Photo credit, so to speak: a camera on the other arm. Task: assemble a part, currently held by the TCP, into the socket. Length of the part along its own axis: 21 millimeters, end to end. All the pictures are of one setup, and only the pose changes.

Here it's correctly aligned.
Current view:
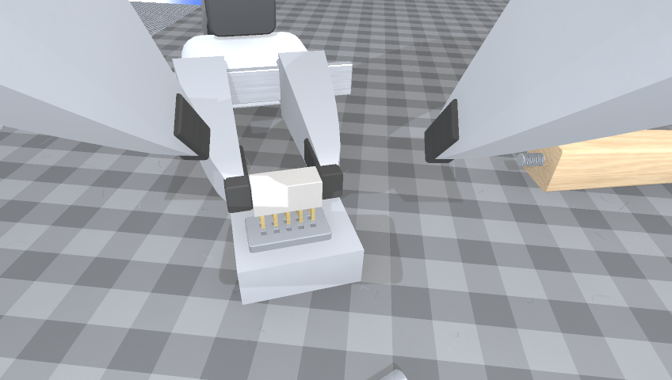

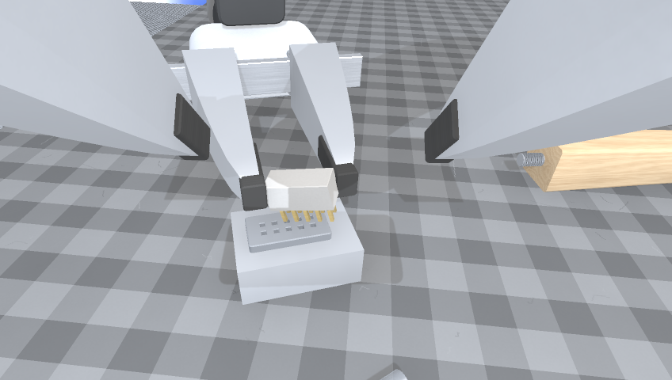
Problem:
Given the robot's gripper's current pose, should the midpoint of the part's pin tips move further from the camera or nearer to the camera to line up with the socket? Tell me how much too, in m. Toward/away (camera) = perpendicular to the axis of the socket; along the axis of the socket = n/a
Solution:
0.0019 m nearer
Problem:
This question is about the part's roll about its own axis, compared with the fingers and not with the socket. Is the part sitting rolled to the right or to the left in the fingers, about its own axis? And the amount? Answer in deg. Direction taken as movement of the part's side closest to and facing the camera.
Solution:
27° left
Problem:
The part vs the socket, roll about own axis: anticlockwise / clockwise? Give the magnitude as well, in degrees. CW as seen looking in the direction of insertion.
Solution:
27° clockwise
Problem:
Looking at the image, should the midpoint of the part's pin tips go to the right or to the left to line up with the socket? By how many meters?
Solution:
0.0094 m left
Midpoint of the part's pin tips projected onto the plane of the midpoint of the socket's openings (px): (310, 220)
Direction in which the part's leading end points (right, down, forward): [0.20, 0.75, 0.63]

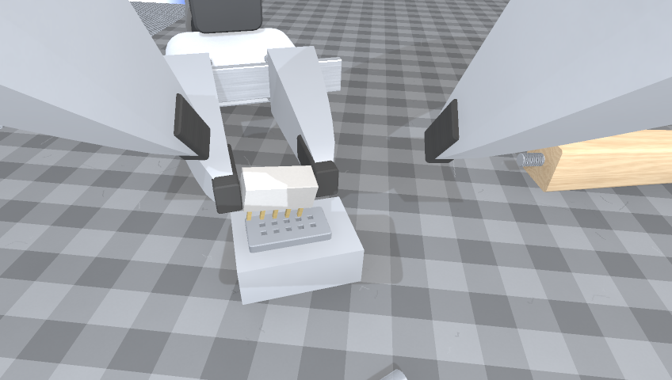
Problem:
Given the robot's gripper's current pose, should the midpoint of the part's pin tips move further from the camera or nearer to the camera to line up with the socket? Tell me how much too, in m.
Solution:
0.0000 m
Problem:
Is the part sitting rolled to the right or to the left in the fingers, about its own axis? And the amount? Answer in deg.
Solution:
1° left
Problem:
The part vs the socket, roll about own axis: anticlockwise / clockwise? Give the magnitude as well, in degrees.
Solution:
2° anticlockwise
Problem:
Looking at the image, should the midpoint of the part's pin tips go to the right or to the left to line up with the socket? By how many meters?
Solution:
0.0055 m right
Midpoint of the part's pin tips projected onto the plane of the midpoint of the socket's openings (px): (274, 225)
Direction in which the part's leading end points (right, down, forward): [-0.24, 0.66, 0.71]

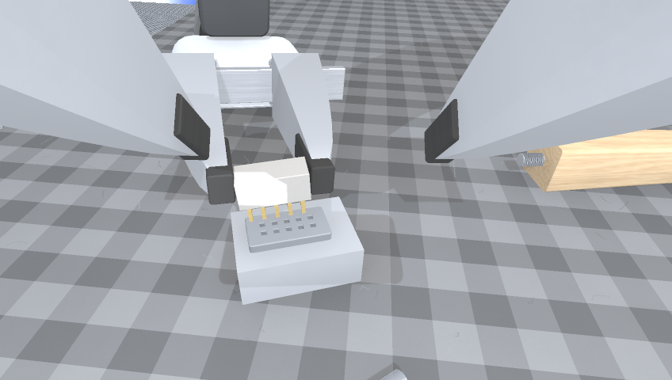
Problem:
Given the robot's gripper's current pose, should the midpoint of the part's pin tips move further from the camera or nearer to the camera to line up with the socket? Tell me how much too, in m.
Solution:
0.0026 m further
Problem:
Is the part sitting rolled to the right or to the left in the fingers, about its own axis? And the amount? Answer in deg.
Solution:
4° left
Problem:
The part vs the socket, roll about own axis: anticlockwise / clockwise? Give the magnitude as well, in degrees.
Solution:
4° clockwise
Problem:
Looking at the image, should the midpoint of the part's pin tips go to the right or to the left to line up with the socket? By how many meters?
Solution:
0.0039 m right
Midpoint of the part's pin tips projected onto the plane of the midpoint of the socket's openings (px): (278, 229)
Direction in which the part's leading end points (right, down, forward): [0.02, 0.76, 0.65]

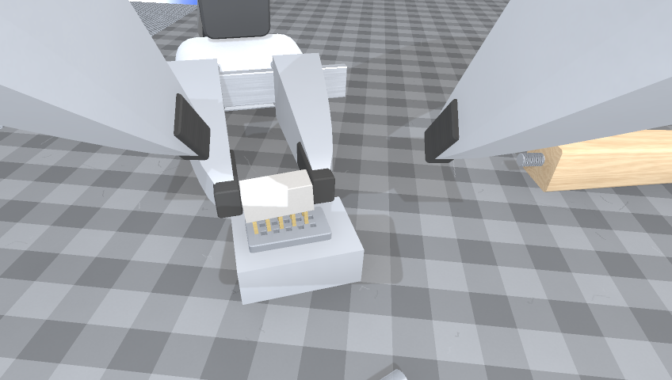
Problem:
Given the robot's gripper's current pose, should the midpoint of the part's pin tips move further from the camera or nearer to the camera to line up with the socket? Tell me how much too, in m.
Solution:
0.0013 m further
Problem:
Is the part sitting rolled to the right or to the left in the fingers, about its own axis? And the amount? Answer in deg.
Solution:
0°
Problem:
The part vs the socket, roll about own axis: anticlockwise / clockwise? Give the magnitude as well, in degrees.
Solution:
0°
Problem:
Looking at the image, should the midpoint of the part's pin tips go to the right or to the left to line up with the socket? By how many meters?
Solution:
0.0028 m right
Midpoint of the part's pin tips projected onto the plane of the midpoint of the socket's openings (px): (280, 227)
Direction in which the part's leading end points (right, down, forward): [0.02, 0.79, 0.61]

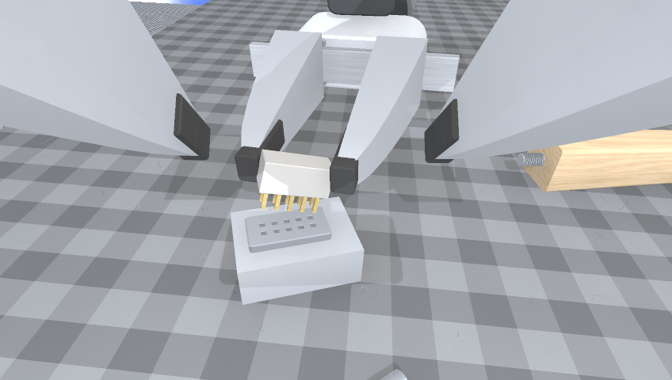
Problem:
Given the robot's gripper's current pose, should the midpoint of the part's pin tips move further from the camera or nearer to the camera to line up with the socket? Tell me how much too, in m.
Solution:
0.0018 m further
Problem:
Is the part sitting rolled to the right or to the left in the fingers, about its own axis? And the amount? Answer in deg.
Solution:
28° right
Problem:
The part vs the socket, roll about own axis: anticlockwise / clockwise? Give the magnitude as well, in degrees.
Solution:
2° clockwise
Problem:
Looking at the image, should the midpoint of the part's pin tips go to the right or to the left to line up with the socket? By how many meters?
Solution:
0.0005 m left
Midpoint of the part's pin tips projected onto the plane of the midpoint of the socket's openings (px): (288, 227)
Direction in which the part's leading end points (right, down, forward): [-0.26, 0.85, 0.45]

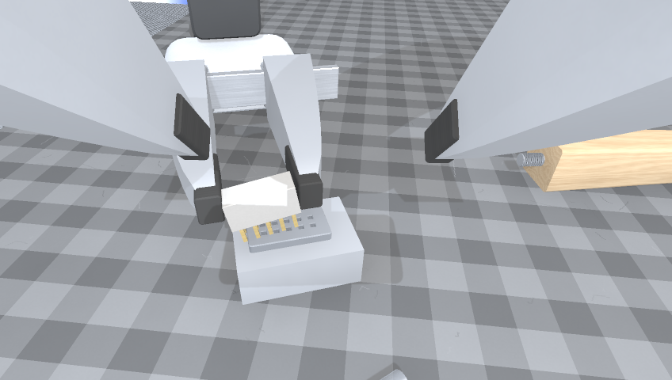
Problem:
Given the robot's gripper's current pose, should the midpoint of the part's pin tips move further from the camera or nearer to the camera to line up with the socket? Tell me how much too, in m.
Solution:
0.0055 m further
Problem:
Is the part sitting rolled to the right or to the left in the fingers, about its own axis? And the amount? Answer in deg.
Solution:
0°
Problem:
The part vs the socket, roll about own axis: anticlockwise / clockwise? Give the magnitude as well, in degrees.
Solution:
0°
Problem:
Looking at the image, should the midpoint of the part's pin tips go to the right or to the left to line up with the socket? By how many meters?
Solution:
0.0070 m right
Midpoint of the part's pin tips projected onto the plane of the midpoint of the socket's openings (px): (270, 235)
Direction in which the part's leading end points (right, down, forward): [0.13, 0.77, 0.62]

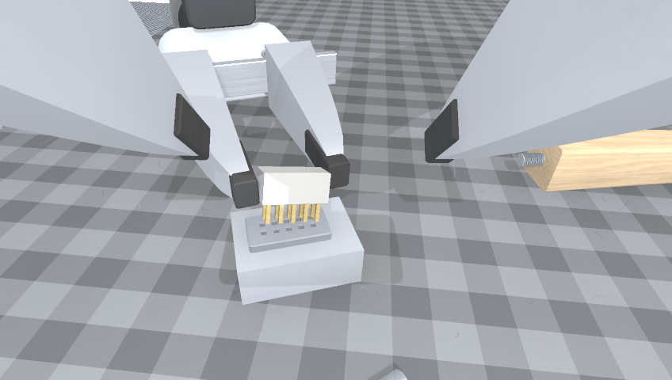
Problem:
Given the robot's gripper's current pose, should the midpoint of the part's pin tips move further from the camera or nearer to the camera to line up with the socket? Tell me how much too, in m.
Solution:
0.0027 m further
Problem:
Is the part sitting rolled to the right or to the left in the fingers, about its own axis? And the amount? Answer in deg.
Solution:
2° right
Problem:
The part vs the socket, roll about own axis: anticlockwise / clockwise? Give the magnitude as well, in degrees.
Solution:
6° anticlockwise
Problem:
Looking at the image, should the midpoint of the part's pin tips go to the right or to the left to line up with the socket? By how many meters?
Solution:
0.0013 m left
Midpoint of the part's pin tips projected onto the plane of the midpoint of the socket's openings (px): (290, 228)
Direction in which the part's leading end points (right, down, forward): [-0.10, 0.96, 0.26]
